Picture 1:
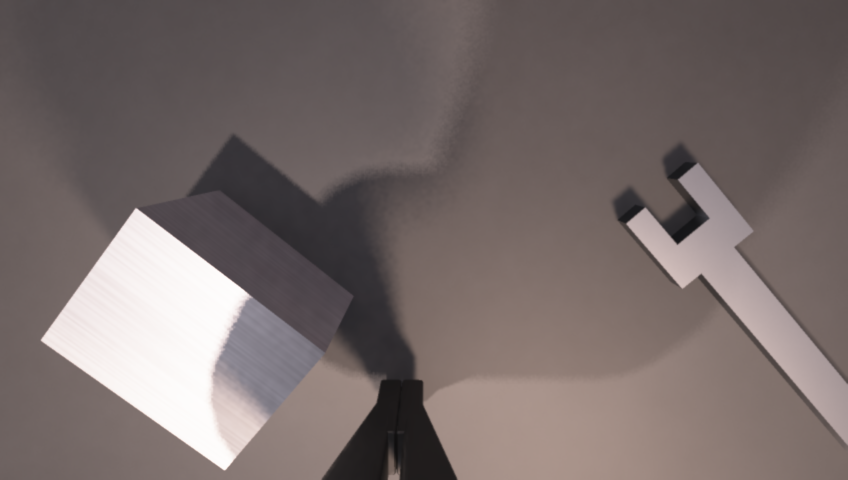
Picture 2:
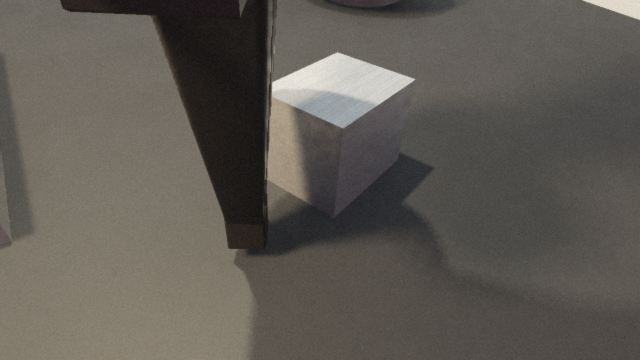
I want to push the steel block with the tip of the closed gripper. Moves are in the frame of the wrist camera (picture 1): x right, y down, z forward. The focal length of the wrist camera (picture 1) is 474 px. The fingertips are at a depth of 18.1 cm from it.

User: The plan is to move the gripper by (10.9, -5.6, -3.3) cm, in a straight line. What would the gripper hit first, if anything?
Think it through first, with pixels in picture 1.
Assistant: Path of the gripper's tip: (402, 397) to (747, 251)
Height above the table: 0.8 cm to 2.7 cm
Nothing is in the way.
Answer: Nothing
